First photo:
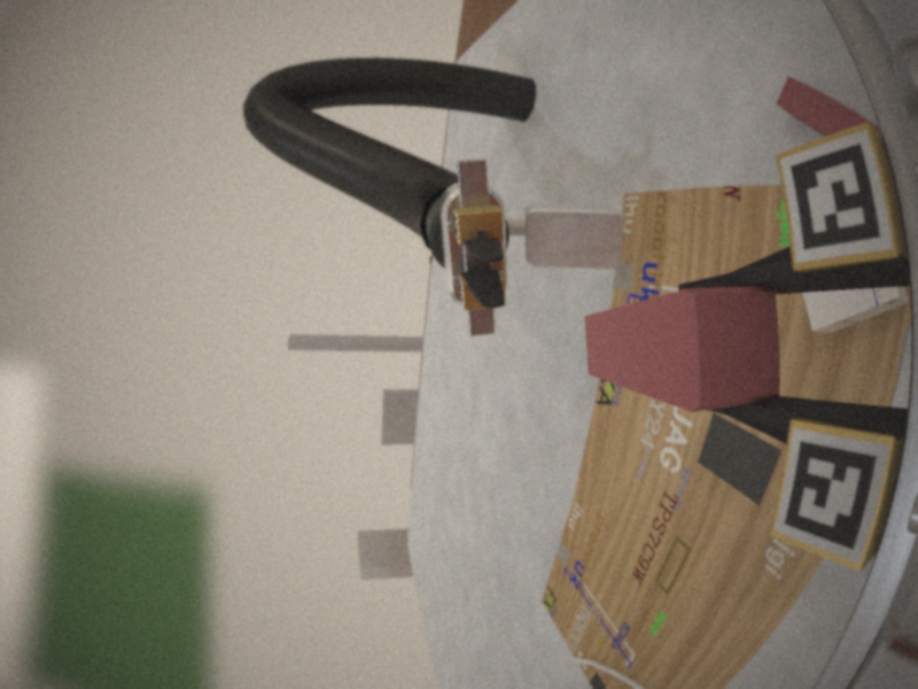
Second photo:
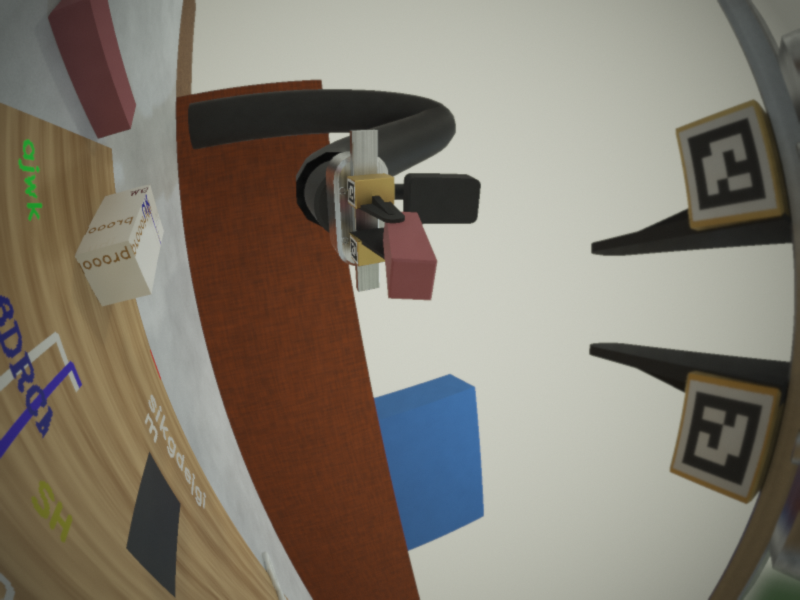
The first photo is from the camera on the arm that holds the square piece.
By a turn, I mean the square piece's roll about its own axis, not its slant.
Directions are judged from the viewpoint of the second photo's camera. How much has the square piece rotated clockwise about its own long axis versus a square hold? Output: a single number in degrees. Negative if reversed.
5
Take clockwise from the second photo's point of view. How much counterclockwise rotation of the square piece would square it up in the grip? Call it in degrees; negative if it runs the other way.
5
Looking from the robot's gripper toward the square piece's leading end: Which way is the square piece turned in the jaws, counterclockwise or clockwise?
counterclockwise
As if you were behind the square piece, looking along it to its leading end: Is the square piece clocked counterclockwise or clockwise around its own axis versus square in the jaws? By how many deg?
counterclockwise, 5°
